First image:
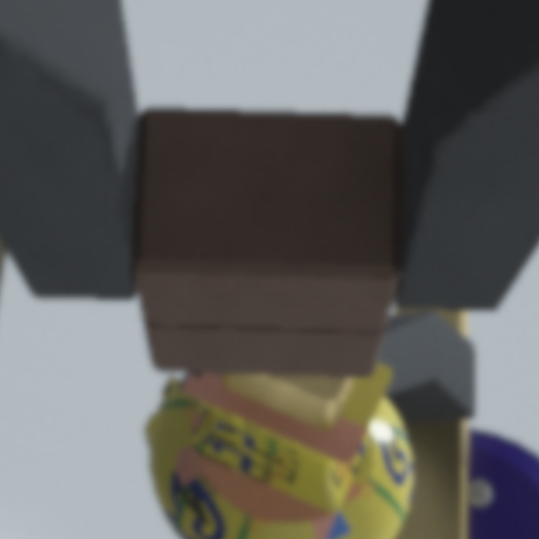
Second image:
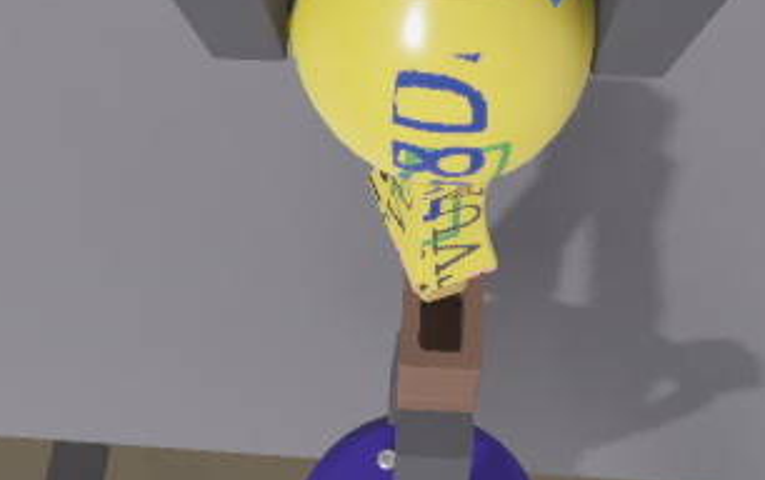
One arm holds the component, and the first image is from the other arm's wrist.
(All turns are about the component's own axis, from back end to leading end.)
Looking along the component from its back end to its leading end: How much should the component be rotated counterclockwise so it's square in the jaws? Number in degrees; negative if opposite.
-23

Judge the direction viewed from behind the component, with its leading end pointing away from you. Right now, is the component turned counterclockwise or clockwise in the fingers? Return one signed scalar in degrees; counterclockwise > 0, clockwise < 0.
+23

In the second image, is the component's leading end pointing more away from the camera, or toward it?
Away

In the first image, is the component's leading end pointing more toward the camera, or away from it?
Toward
